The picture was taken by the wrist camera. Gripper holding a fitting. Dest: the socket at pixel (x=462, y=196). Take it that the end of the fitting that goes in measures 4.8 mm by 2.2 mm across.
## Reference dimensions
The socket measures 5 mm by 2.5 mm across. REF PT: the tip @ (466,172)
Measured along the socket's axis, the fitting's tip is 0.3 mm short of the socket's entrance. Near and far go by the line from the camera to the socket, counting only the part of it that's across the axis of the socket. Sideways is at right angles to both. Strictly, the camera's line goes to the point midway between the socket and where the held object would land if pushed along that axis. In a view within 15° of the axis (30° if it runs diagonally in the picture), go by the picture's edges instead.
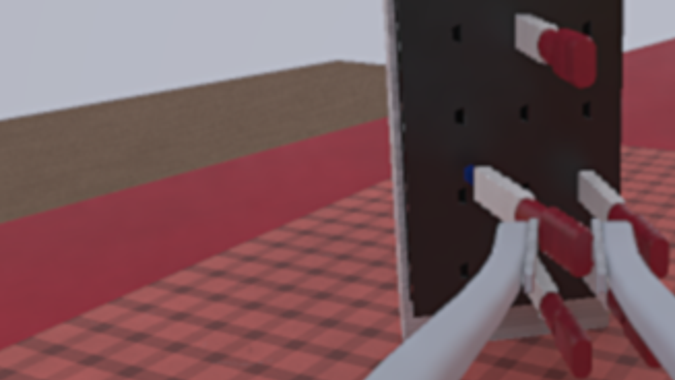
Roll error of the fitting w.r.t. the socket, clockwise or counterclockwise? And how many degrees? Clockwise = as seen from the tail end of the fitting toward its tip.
Can't tell exactly from this view: somewhere between 15 degrees clockwise and 16 degrees counterclockwise. I'd look again from closer, or from another side.
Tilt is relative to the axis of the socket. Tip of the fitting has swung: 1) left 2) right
1
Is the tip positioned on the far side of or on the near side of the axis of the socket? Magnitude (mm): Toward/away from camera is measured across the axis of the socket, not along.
near side, 5.7 mm
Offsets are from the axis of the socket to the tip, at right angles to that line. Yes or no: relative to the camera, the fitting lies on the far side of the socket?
No
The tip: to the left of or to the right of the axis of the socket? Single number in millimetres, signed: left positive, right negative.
-4.1
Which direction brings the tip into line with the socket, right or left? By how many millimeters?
left, 4.1 mm
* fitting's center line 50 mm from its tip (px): (541,224)
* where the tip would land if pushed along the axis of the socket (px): (466,172)
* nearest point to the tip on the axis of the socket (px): (462,196)
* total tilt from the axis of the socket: 11 degrees
